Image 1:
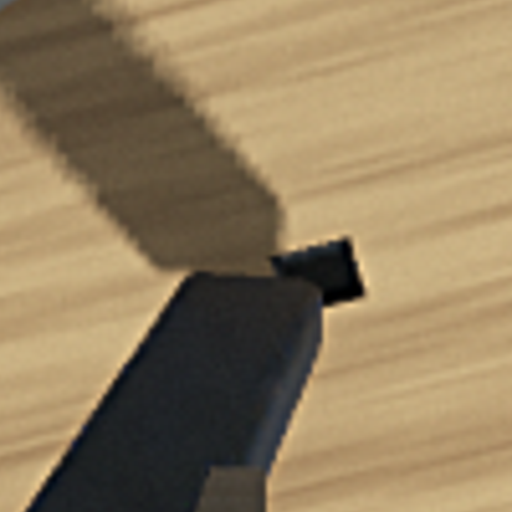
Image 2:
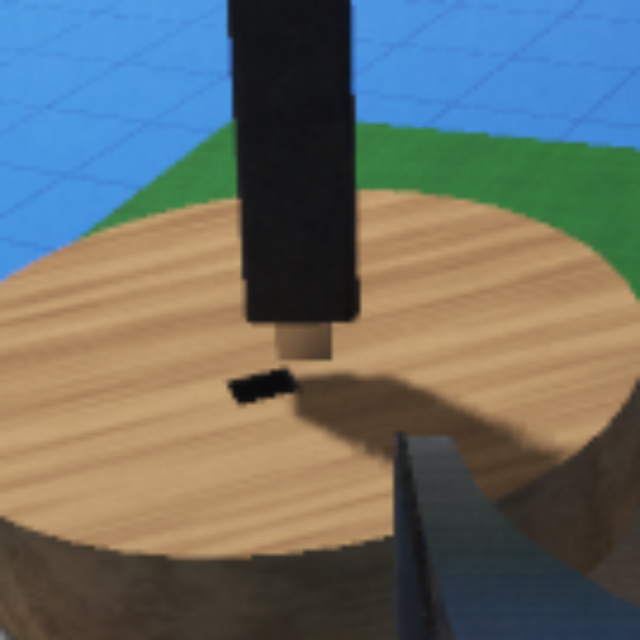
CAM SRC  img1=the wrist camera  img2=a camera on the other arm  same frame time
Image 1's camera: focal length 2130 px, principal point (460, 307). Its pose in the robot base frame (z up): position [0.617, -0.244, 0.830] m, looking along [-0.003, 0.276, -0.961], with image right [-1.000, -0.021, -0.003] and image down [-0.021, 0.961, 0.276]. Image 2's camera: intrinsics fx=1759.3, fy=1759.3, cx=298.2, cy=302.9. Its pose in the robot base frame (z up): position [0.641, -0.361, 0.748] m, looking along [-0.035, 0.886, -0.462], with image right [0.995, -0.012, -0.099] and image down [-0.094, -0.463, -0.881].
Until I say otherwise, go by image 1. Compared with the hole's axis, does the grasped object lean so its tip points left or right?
Right

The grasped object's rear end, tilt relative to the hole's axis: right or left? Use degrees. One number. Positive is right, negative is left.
-3.1

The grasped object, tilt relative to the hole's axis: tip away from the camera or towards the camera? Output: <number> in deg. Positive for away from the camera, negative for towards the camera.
-1.8

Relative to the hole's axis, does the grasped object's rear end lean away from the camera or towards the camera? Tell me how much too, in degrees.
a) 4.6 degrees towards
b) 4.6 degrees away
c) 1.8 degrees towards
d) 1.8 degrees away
d

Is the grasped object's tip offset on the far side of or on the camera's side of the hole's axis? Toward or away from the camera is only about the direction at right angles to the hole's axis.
Far side

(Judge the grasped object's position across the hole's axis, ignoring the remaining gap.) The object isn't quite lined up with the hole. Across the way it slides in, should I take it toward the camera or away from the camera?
toward

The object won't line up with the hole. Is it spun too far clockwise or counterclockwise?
It's spun 18.6° too far clockwise.
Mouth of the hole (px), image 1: (318, 277)
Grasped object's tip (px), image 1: (259, 300)
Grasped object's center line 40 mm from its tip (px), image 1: (168, 469)
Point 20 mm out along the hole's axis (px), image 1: (301, 344)
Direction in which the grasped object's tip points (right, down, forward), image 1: [0.06, -0.29, 0.96]
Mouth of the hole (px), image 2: (263, 385)
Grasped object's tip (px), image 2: (304, 351)
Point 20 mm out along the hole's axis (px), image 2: (242, 220)
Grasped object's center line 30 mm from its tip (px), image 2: (293, 90)
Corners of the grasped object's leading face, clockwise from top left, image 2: (278, 342), (331, 341), (331, 360), (276, 361)
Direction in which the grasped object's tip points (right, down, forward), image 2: [0.04, 0.89, 0.45]
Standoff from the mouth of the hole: 0.31 cm
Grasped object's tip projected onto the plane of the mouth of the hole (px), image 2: (307, 375)
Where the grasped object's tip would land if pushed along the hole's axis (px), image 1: (262, 290)
